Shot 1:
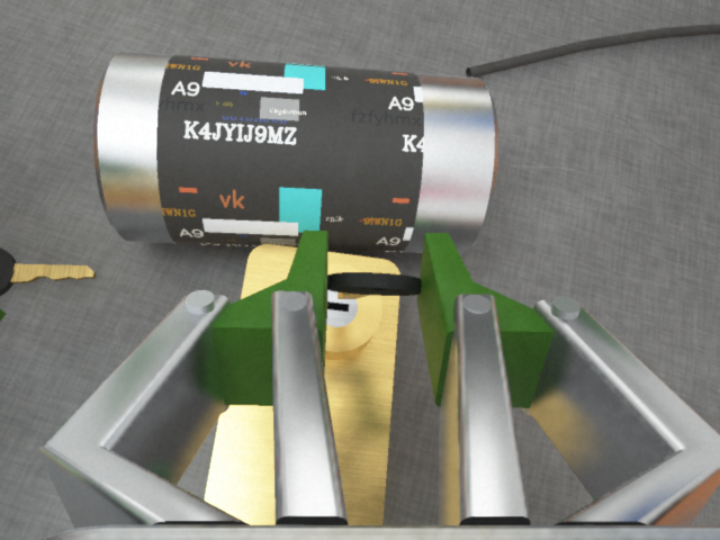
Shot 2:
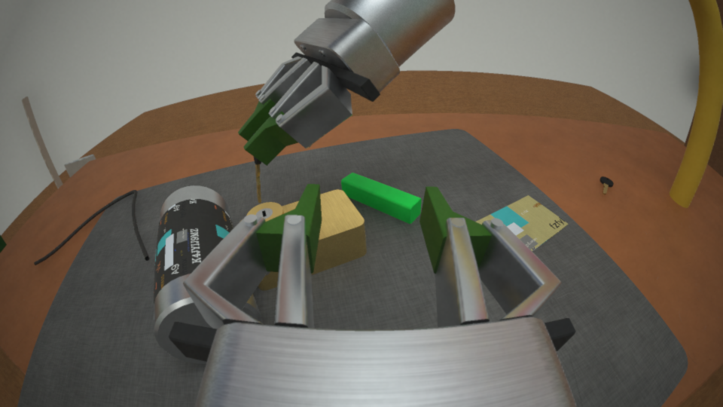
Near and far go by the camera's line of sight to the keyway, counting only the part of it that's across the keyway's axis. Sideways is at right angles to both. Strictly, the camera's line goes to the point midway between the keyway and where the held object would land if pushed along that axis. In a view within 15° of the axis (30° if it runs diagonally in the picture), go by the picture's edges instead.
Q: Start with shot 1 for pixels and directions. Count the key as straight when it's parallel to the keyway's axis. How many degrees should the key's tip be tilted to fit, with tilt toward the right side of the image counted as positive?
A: 10°
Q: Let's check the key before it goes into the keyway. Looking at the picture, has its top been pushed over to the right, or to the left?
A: Right
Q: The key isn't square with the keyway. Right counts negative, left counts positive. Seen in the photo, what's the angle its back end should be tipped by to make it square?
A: 10°
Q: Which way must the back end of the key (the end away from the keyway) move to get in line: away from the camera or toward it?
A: Away from the camera
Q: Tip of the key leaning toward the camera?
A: No
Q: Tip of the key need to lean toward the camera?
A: Yes
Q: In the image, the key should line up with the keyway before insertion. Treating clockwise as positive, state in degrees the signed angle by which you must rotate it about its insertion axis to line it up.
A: +5°
